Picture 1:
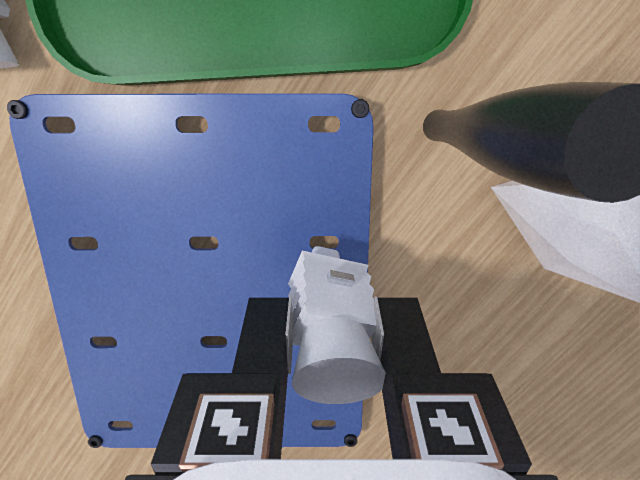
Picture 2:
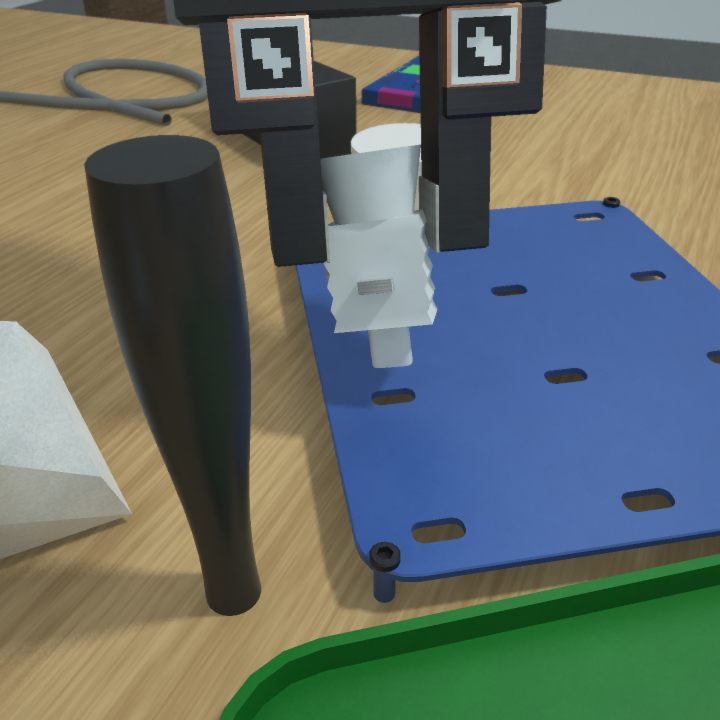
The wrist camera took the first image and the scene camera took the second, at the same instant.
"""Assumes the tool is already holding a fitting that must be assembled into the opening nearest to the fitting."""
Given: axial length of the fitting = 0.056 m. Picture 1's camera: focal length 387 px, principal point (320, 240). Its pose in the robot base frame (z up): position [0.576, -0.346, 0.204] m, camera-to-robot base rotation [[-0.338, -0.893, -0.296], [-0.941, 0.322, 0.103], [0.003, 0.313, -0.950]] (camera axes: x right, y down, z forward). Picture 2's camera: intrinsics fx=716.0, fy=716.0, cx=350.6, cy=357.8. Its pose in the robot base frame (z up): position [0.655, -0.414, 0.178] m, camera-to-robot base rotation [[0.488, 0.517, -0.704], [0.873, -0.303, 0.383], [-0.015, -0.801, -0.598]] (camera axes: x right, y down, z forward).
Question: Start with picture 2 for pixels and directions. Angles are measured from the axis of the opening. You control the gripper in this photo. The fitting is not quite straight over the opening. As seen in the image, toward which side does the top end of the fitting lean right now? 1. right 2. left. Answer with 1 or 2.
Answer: 2

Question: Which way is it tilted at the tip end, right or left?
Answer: right

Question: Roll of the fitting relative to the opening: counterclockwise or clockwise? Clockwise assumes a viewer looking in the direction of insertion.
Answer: clockwise

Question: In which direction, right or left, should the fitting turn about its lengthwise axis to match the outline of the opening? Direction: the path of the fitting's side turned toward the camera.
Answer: right

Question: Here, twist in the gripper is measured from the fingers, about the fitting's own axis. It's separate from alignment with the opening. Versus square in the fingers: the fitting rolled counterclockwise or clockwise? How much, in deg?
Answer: clockwise, 19 degrees

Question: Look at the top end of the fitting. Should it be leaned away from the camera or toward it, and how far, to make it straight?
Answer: Toward the camera, 21 degrees

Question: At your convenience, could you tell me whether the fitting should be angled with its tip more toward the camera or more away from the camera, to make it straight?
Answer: Away
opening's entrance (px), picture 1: (324, 242)
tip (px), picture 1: (325, 252)
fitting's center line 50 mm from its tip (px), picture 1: (338, 365)
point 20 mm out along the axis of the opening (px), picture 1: (324, 260)
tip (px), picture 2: (392, 364)
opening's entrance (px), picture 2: (393, 396)
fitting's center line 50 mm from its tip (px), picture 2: (368, 175)
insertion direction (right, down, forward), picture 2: [0.02, 0.80, 0.60]
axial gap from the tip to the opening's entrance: 11.1 mm
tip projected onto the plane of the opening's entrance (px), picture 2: (392, 396)
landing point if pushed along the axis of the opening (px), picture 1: (324, 243)

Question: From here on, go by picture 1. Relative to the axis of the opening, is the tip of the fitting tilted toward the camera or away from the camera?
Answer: toward

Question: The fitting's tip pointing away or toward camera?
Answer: toward

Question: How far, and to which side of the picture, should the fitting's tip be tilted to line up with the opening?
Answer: 3° to the right

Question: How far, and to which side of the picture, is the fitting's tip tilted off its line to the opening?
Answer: 3° to the left
